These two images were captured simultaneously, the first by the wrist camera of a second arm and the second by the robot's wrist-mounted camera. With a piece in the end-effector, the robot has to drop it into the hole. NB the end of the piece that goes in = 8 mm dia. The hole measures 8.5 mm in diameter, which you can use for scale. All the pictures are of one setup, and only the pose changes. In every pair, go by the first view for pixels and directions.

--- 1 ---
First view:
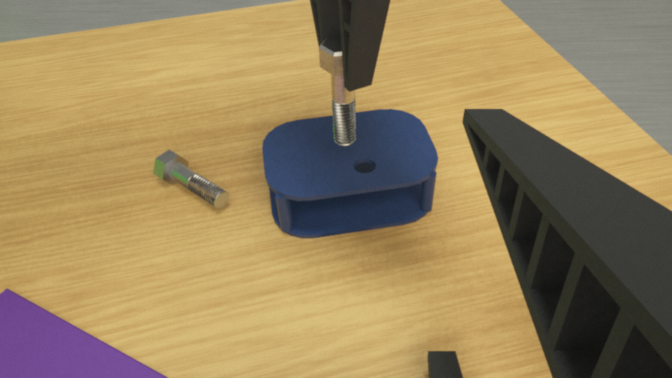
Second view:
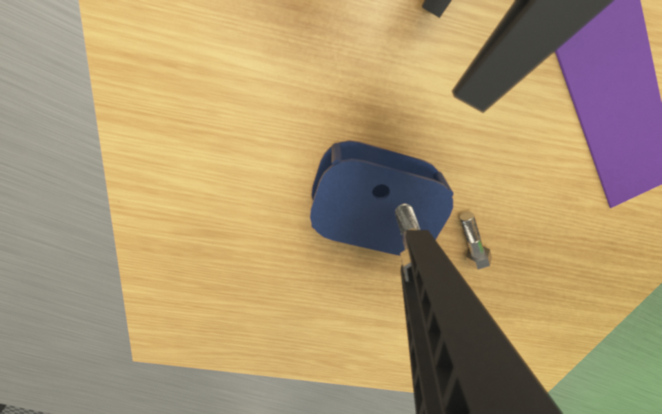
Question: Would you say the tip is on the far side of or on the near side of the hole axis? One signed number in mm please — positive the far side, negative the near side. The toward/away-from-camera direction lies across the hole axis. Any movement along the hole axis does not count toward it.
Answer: -3
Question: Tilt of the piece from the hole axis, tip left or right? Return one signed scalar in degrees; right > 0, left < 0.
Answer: 0
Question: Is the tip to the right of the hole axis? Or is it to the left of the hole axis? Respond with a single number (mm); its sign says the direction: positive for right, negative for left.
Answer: -7
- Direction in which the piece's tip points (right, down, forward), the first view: [0.04, 0.72, 0.69]

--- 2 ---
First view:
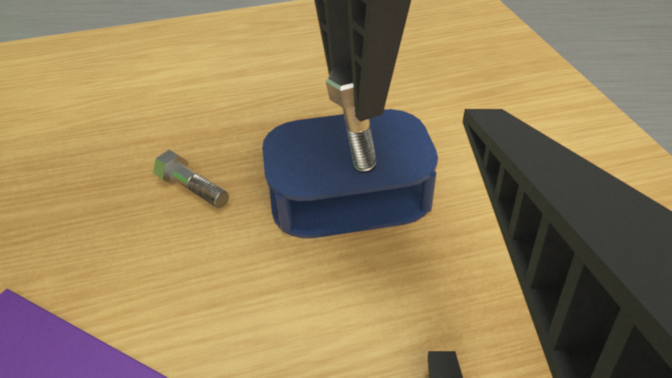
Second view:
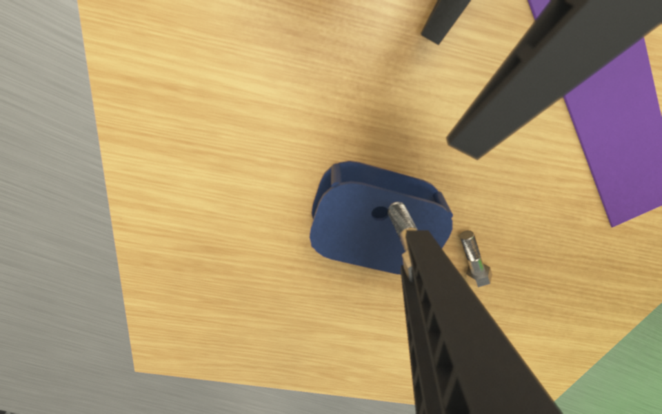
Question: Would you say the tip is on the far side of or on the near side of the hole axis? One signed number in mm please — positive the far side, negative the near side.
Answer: -11
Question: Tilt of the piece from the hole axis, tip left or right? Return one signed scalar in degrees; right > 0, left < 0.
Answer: 8
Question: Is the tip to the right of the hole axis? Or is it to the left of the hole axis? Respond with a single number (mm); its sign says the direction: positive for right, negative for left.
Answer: 0
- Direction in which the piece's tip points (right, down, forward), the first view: [0.18, 0.69, 0.71]

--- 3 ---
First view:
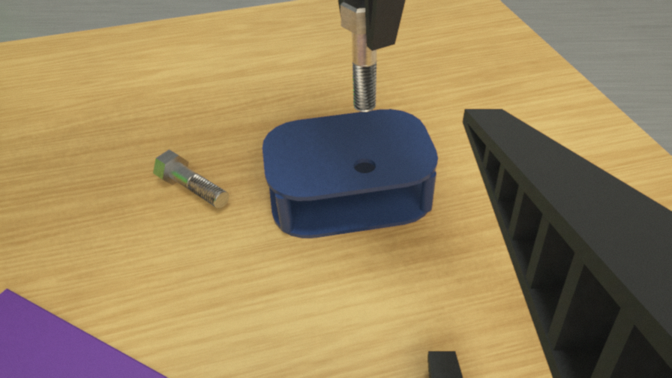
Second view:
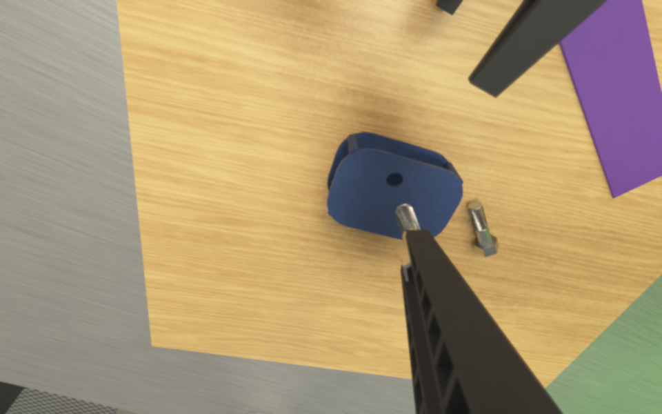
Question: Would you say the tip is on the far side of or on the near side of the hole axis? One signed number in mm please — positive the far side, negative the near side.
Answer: 0
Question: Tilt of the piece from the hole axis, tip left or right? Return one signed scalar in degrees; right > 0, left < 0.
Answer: 0
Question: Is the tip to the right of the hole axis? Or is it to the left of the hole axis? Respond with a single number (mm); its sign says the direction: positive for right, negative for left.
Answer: 0
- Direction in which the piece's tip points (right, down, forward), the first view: [0.04, 0.72, 0.70]
